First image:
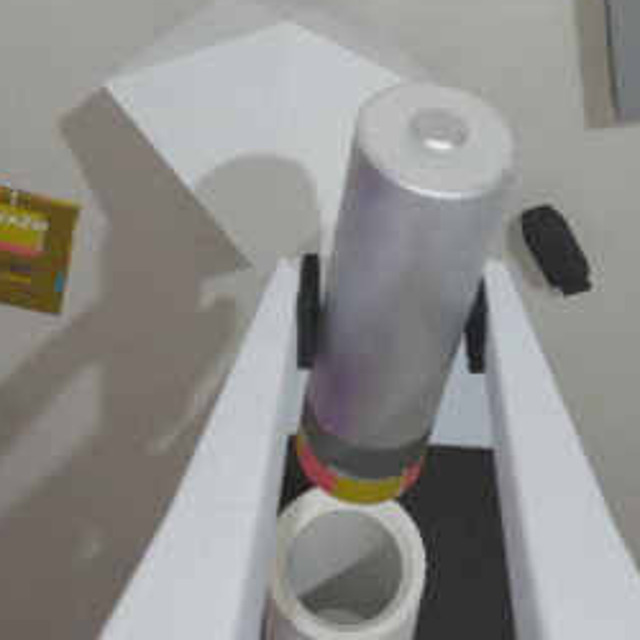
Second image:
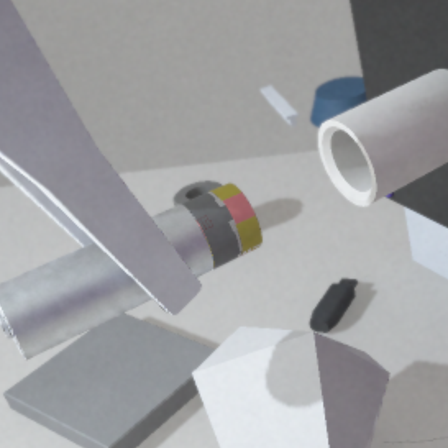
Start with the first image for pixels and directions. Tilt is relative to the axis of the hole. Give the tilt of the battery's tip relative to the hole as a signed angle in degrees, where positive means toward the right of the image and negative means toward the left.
-5°
